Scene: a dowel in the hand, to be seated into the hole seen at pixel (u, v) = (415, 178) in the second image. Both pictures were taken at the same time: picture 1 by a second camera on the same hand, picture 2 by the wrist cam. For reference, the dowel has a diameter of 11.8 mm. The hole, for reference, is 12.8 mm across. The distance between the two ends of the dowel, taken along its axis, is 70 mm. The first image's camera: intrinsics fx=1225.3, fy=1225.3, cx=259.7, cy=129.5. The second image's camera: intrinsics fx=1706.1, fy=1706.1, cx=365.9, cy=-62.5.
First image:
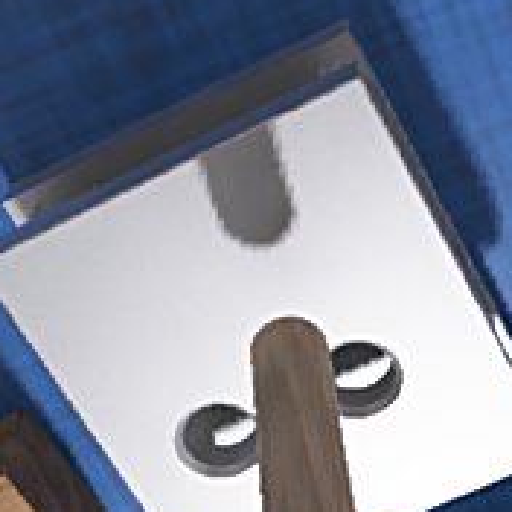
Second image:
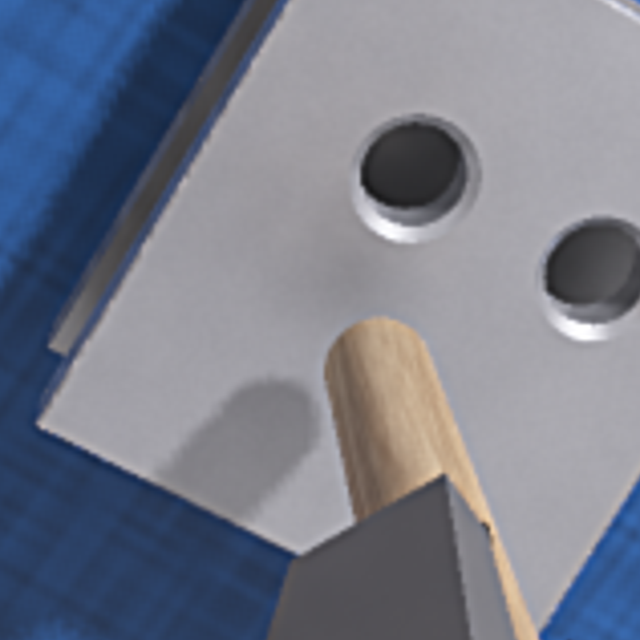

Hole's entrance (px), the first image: (357, 379)
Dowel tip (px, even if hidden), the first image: (288, 343)
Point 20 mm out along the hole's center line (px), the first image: (367, 455)
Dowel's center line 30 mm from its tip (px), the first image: (303, 471)
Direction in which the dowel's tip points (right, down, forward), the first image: [-0.05, -0.39, 0.92]
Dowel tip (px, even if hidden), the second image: (376, 364)
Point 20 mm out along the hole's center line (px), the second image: (442, 238)
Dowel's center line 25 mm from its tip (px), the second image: (404, 461)
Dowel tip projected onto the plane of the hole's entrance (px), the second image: (364, 322)
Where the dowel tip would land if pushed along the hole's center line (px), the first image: (286, 304)
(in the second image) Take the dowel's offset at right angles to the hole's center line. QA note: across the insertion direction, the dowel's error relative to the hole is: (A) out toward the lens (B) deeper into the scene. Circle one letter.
B
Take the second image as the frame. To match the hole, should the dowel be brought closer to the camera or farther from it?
Closer
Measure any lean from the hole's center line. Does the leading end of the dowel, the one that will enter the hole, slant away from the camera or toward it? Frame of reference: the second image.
away
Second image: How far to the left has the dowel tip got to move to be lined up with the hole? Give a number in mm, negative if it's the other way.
-11.2
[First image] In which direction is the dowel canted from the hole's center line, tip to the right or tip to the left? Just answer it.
Left
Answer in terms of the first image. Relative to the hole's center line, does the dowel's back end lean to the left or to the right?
Right
